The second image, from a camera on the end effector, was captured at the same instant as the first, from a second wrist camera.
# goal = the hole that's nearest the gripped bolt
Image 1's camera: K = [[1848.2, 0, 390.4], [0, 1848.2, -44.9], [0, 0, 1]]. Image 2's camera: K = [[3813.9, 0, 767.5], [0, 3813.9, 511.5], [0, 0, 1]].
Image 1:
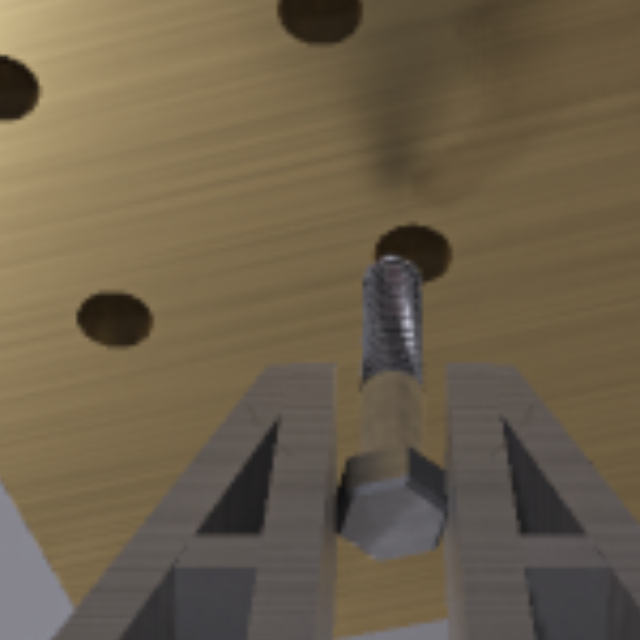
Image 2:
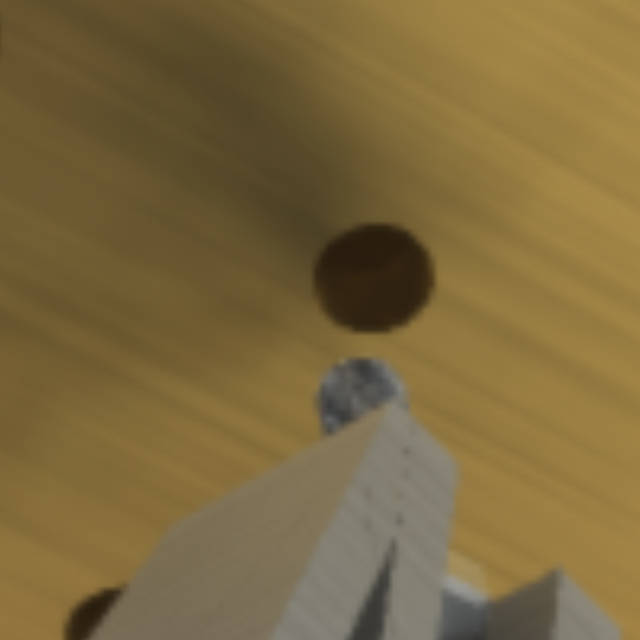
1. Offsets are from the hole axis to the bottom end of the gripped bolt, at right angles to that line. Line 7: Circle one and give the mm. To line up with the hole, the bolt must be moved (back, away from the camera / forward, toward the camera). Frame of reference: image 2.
Forward, toward the camera, 3 mm

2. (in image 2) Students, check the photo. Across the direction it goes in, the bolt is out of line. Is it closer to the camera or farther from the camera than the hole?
Farther

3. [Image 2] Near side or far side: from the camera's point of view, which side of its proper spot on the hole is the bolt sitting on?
Far side

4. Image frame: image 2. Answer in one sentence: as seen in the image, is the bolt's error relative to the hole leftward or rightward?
Its error is leftward.

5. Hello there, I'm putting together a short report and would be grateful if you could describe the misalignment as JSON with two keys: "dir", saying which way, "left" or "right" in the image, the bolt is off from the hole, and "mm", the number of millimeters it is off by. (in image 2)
{"dir": "left", "mm": 2}

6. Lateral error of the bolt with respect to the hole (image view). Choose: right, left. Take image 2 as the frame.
Left
